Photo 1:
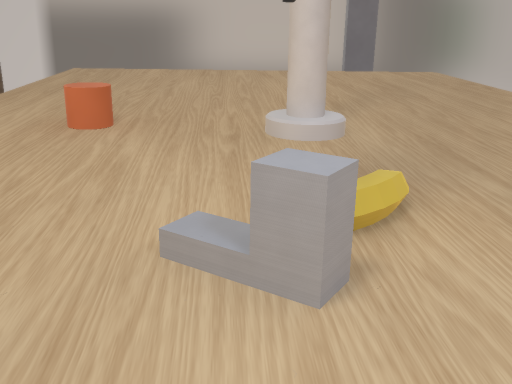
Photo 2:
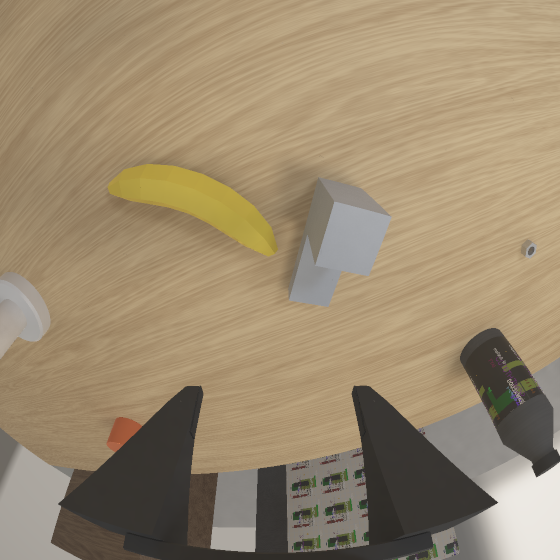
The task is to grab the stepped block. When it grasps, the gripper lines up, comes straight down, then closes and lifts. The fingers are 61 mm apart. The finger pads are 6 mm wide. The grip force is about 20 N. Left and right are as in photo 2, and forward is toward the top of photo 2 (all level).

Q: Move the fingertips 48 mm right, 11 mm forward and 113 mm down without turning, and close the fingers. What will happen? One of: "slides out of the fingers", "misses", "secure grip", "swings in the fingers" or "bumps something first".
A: secure grip

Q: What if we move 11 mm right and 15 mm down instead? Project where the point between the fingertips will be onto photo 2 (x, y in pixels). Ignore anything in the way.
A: (303, 364)

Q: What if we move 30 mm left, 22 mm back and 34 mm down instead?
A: (222, 363)
